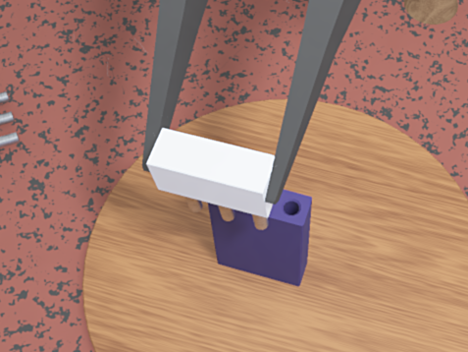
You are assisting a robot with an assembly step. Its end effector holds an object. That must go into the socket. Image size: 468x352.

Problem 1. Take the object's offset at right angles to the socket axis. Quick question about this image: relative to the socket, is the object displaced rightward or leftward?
It's displaced leftward.
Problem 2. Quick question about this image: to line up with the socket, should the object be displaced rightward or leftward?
It should be displaced rightward.
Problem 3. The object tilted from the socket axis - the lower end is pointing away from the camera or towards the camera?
Away
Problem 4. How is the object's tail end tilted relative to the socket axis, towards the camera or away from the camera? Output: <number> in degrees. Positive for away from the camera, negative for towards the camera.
-2
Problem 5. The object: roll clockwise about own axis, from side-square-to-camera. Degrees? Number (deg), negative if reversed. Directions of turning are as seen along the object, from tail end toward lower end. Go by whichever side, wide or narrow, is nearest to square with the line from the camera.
35
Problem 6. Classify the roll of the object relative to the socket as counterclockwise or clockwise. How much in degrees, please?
Clockwise, 1°
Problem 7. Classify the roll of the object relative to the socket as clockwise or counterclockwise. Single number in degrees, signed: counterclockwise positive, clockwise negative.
-1
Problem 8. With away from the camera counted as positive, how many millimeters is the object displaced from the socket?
-11.3 mm
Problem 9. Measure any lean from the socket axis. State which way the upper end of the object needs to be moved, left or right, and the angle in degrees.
Right, 5 degrees
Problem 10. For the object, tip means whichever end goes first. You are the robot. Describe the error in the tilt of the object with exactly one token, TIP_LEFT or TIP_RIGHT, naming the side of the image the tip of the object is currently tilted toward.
TIP_RIGHT
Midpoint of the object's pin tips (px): [228, 214]
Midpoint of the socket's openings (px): [259, 198]
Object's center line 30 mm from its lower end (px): [215, 173]
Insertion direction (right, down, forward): [-0.02, 0.47, 0.88]
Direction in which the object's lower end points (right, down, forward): [0.06, 0.43, 0.90]
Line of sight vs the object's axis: 27°
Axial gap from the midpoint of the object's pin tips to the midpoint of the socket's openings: 10.8 mm
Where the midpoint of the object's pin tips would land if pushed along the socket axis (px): [230, 228]
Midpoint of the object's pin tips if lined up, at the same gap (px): [258, 183]
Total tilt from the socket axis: 5°
